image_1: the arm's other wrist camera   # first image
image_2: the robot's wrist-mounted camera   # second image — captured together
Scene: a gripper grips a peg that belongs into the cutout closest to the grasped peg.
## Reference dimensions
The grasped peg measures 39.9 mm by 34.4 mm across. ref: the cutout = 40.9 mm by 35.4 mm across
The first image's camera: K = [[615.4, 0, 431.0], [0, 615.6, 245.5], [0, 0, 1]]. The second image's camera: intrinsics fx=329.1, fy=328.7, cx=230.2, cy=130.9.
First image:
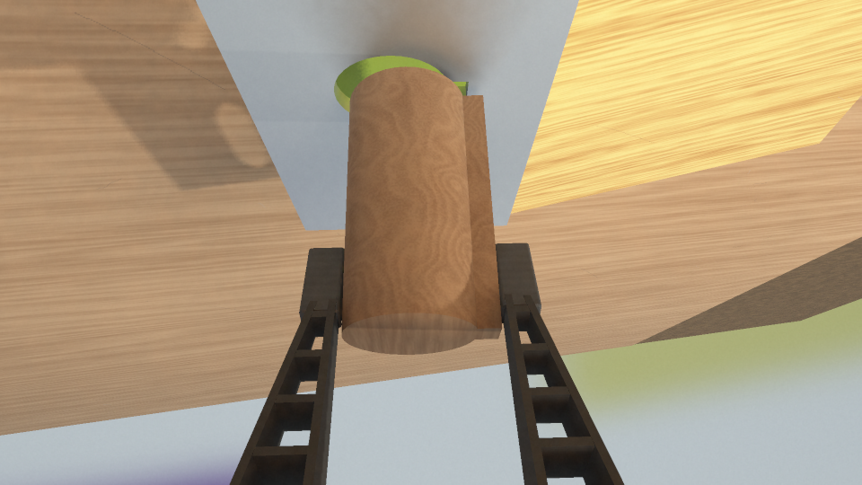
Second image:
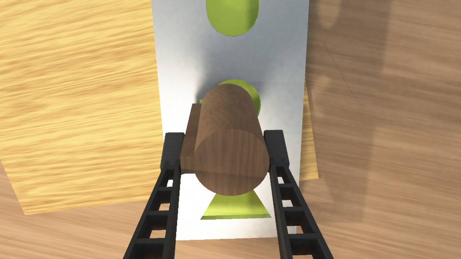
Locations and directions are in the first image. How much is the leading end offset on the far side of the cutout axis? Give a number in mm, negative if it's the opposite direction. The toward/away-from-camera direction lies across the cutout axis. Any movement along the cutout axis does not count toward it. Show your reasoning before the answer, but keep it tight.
The first image: leading end at (407, 106), cutout at (392, 92)
The second image: leading end at (227, 109), cutout at (234, 105)
Let g be the gap along the axis, d the offset away from the first image's camera, and s the offset to the right in the first image
s ≈ 4.5 mm
In the first image it looks 3.9 mm out along the axis: 0.82 g + 0.57 d - 0.01 s = 3.9
In the second image it looks 1.5 mm out along the axis: 0.25 g - 0.96 d - 0.16 s = 1.5
Solving: g = 5.4 mm, d = -0.9 mm
Answer: -0.9

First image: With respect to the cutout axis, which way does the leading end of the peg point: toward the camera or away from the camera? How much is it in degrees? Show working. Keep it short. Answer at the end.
Leading end at (407, 106)
50 mm back along its center line: (409, 256)
If it were straight, that would be at (410, 261)
The difference has a component of 5.3 px toward the camera
At about 1.24 px/mm, that's 5.3 / 1.24 = 4.3 mm
Its rear end leans asin(4.3 / 50) = 5° that way, so its leading end points away from the camera
Answer: Away, 5°

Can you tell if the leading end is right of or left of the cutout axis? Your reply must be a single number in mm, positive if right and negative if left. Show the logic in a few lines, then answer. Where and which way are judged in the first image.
Leading end at (407, 106), cutout at (392, 92)
Gap along the axis ≈ 5.4 mm
Pushed straight in, it lands at (406, 91)
Its miss has a component of 14.7 px right
Scale that way ≈ 3.26 px/mm
Offset = 14.7 / 3.26 = 4.5 mm
Answer: 4.5
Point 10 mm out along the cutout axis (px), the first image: (392, 120)
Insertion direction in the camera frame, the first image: [-0.03, -0.93, 0.35]
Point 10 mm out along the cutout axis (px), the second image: (234, 109)
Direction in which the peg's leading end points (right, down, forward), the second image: [-0.03, -0.40, 0.91]
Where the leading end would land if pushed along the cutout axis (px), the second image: (227, 107)
